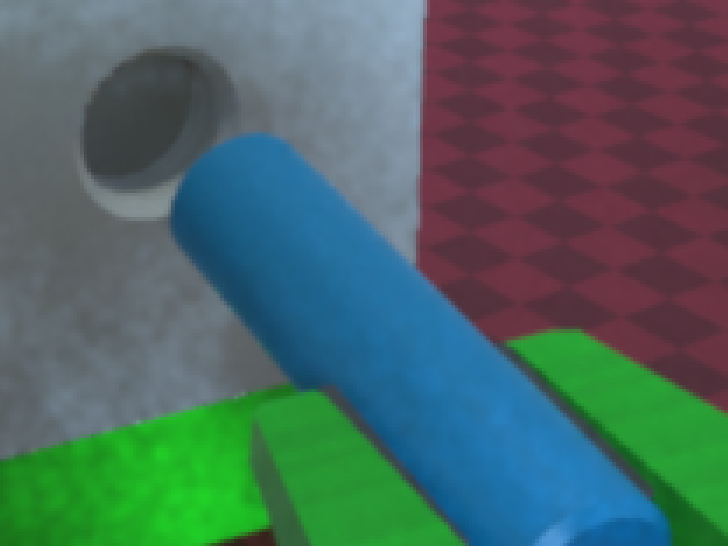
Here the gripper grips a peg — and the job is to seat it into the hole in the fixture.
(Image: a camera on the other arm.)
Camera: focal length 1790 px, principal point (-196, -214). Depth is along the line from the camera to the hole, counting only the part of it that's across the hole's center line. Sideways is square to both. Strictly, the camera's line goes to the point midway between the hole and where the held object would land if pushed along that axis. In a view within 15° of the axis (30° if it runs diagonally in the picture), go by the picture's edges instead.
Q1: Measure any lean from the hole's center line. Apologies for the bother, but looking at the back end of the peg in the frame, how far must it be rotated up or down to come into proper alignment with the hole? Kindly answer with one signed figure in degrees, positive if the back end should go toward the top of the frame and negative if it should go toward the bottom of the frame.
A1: +7°
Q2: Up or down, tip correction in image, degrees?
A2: Down 7°
